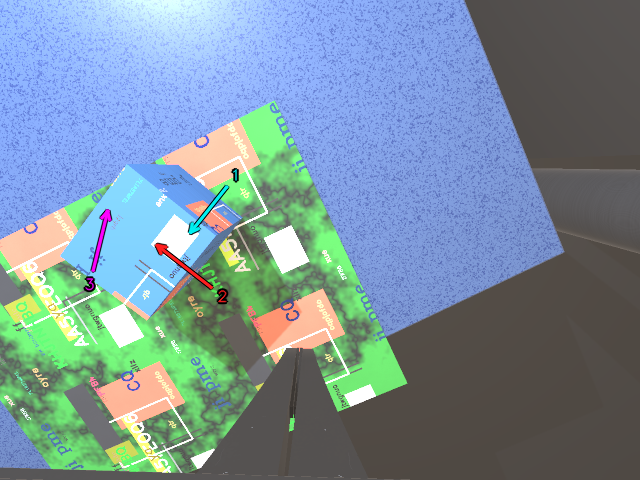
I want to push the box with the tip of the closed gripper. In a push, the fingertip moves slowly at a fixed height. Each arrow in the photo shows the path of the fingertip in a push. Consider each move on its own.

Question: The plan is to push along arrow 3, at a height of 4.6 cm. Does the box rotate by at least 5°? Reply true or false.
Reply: true

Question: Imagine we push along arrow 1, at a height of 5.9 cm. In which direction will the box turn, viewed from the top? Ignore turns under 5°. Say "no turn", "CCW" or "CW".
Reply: CW

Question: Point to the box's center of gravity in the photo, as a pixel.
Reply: (164, 234)
